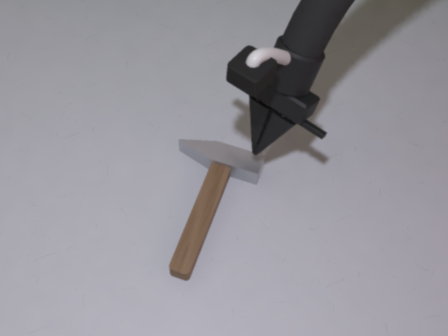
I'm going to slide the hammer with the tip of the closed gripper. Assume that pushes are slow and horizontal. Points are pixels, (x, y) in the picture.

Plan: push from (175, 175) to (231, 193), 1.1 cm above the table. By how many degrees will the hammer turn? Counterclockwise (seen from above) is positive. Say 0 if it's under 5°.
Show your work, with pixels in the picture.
In the picture, it goes mostly right.
The center of mass is at (225, 164).
The push's line passes below the center of mass.
Pushing right, below the center of mass, turns it counterclockwise.
Answer: 47
